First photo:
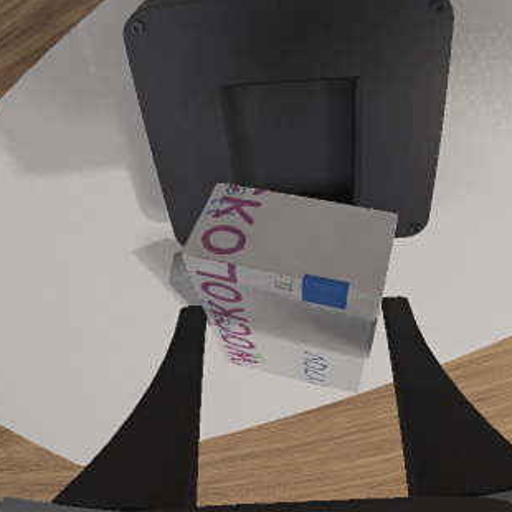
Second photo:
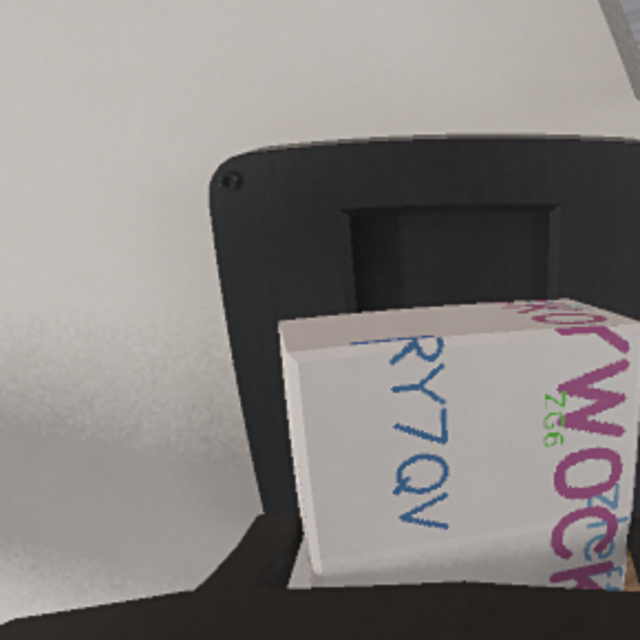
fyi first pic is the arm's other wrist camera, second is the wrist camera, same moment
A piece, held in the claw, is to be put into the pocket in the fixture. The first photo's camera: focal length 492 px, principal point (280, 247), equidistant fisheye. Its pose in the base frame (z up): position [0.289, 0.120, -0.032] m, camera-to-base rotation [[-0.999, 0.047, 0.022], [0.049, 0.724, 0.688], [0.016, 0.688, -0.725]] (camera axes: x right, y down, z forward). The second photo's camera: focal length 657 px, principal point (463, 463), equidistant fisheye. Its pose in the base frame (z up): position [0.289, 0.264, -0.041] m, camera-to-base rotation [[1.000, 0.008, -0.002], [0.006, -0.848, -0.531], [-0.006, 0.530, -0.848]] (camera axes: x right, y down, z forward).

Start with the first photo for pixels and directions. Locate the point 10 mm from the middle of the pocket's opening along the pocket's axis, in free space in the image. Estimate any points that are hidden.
(297, 171)
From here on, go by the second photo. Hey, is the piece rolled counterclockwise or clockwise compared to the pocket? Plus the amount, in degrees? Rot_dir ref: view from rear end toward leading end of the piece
1° clockwise
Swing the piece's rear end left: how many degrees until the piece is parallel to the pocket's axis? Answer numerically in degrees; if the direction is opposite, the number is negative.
17
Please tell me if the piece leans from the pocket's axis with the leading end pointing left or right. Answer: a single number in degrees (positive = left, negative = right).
17
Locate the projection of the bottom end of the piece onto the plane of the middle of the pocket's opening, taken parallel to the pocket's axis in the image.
(446, 344)
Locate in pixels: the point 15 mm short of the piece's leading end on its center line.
(467, 529)
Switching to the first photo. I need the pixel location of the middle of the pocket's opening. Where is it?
(296, 155)
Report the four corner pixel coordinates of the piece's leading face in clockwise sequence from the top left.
(223, 183), (393, 213), (374, 324), (250, 298)
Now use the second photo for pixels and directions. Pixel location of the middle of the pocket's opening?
(451, 334)
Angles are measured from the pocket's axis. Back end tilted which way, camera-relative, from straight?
Toward the camera.
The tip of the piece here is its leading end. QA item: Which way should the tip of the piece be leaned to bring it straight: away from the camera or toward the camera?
The tip should be leaned 11° toward the camera.
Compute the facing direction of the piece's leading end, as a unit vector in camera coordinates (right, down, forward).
[-0.30, -0.36, 0.88]
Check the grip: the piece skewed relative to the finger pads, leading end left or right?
left
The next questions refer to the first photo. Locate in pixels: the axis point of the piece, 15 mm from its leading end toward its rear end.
(292, 313)
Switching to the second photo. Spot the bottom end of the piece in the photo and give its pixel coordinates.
(436, 483)
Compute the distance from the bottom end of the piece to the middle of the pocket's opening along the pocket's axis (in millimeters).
55
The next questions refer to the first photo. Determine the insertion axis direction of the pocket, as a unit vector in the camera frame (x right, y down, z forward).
[-0.02, -0.69, 0.73]
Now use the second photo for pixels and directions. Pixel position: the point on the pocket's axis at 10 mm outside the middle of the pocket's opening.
(450, 351)
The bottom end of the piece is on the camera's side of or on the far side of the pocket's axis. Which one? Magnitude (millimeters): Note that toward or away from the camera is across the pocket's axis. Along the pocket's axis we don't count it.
3 mm to the far side
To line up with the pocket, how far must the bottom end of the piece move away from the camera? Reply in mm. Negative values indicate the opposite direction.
-3
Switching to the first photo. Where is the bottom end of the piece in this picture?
(308, 263)
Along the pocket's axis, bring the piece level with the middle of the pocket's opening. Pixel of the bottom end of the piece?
(299, 149)
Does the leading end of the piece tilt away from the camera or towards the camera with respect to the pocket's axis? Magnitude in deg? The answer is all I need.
9° towards
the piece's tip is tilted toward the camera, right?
yes
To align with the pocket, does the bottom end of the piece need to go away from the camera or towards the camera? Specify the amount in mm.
2 mm away
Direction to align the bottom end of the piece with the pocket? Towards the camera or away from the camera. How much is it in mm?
2 mm away
